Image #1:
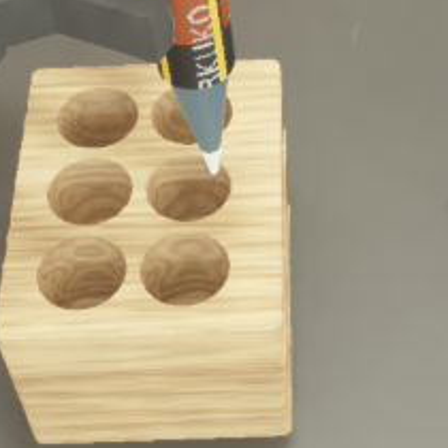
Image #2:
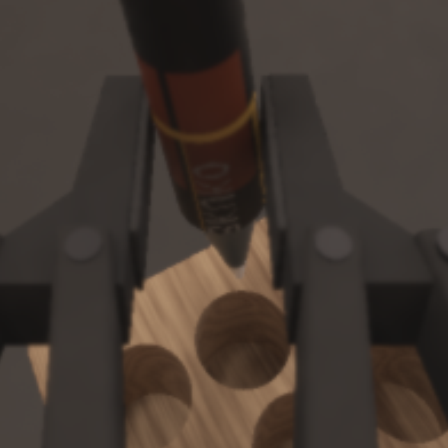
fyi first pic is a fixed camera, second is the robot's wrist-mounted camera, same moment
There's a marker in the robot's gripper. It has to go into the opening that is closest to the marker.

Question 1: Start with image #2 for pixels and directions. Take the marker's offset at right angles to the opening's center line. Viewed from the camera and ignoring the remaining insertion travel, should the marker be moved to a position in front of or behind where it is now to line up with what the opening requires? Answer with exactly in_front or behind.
in_front
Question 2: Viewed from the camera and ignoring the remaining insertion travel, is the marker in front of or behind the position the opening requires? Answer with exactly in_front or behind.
behind
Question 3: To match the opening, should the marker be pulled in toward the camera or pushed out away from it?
Pulled in
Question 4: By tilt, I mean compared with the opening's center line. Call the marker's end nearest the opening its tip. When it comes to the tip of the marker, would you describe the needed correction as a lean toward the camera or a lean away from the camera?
Toward
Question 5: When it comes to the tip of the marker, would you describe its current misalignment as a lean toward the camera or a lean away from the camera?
Away
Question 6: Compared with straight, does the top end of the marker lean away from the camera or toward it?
toward
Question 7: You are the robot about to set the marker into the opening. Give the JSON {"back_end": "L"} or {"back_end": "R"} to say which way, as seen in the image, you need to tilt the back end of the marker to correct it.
{"back_end": "R"}
